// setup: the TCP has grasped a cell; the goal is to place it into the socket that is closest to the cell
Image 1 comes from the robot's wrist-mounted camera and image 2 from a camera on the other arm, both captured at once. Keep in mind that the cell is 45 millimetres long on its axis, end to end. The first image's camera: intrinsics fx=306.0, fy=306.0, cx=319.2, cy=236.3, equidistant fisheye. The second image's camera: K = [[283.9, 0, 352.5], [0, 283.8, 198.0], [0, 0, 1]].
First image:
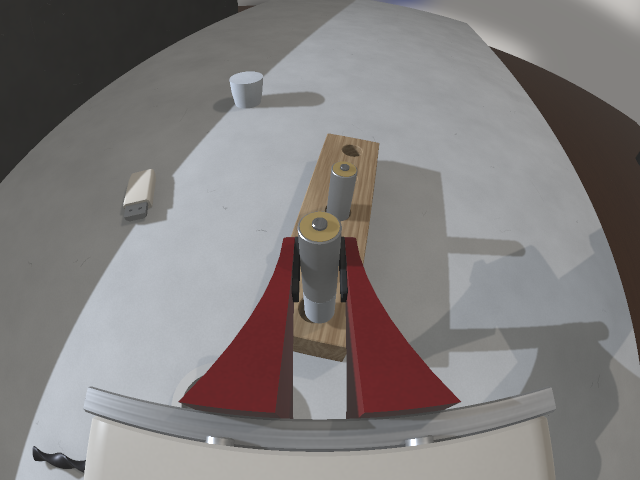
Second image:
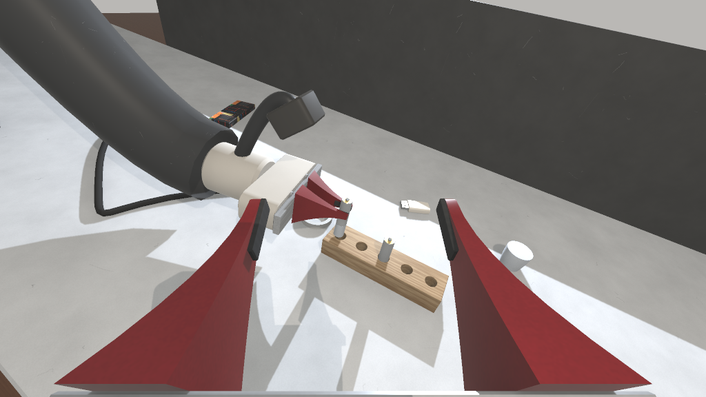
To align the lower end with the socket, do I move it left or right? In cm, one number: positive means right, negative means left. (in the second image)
0.2

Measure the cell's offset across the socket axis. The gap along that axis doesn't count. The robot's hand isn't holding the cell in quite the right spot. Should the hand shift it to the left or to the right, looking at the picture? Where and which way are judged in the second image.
It should shift it to the right.

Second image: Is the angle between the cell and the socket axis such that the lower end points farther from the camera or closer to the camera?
closer

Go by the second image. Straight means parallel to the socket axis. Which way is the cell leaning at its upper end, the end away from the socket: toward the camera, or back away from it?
Back away from it

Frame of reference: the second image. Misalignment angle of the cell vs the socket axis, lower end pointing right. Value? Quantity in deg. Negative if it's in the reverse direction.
-3

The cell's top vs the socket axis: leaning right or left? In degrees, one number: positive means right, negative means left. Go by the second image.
3

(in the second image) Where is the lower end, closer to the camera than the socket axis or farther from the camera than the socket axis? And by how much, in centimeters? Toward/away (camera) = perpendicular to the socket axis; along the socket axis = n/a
0.1 cm closer

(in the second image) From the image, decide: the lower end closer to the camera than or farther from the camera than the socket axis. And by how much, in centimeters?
0.1 cm closer
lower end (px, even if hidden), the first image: (319, 310)
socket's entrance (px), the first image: (314, 308)
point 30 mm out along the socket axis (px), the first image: (319, 264)
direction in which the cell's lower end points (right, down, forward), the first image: [0.00, 0.65, 0.76]
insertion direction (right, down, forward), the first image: [-0.06, 0.61, 0.79]
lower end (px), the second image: (338, 234)
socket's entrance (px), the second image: (340, 235)
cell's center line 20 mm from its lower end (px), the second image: (342, 219)
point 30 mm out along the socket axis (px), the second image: (344, 214)
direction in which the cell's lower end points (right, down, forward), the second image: [-0.22, 0.79, 0.58]
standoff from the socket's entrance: 0.3 cm
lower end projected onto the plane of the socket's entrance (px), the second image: (338, 235)
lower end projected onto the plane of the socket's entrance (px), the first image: (319, 313)

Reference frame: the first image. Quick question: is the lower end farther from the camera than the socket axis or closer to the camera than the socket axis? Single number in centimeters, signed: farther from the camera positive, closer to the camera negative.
-0.2
